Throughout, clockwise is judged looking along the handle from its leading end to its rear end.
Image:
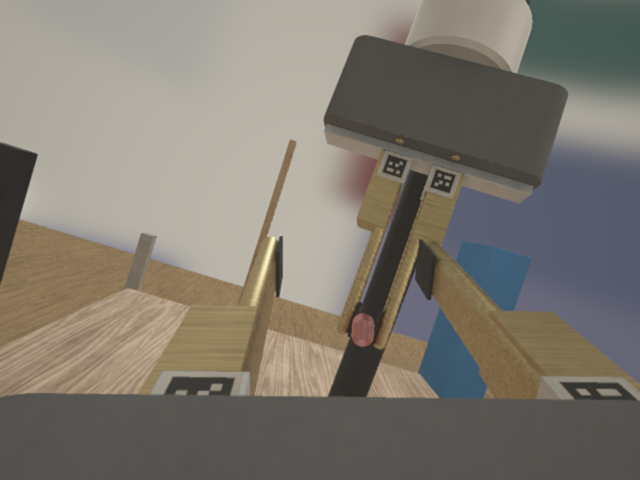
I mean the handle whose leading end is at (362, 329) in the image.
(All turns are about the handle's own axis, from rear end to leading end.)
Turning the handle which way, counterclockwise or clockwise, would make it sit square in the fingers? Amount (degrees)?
17° clockwise
